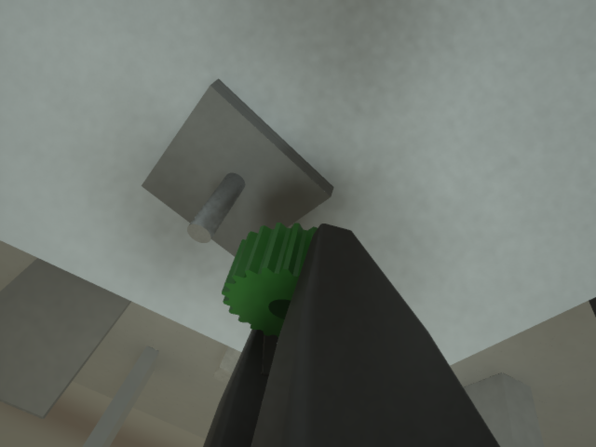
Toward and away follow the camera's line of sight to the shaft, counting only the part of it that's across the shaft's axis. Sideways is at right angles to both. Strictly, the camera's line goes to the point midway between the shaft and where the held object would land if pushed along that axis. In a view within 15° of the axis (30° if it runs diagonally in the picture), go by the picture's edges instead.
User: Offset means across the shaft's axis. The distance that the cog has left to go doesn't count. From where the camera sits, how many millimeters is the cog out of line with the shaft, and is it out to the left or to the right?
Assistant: 33 mm, to the right
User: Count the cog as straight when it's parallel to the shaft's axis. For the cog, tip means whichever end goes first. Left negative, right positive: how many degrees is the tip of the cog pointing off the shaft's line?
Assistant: -6°
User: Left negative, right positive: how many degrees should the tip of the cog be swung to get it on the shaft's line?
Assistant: 6°
